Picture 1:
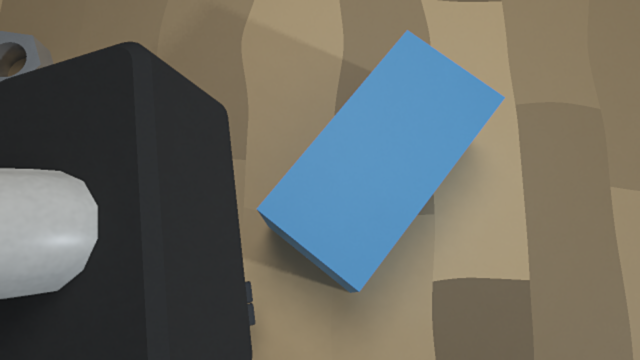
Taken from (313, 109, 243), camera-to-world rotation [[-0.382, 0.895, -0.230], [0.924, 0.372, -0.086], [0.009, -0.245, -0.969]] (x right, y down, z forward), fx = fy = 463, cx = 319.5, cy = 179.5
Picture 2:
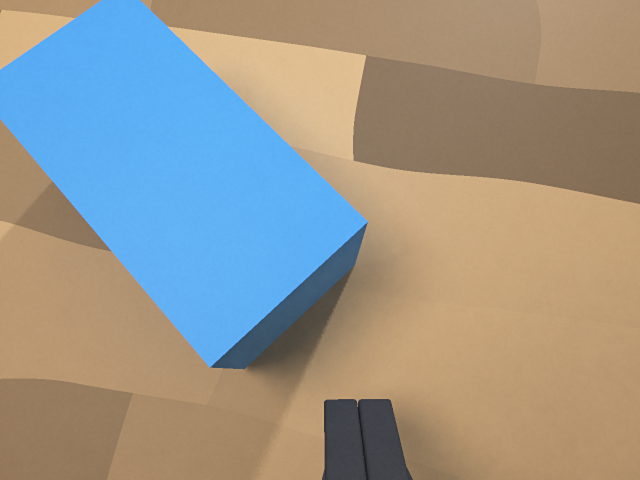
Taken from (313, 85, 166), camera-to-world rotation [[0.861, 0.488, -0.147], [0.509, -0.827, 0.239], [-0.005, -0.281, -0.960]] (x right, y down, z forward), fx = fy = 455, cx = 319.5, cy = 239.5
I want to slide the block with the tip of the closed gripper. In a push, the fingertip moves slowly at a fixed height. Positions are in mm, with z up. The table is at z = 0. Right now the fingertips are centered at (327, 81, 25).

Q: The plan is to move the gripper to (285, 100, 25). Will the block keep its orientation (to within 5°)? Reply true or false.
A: true

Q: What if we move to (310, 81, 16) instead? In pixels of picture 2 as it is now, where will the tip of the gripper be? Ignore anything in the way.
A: (308, 378)

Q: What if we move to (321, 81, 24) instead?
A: (338, 398)

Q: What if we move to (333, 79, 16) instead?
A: (368, 425)

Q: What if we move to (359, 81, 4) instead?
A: (437, 457)
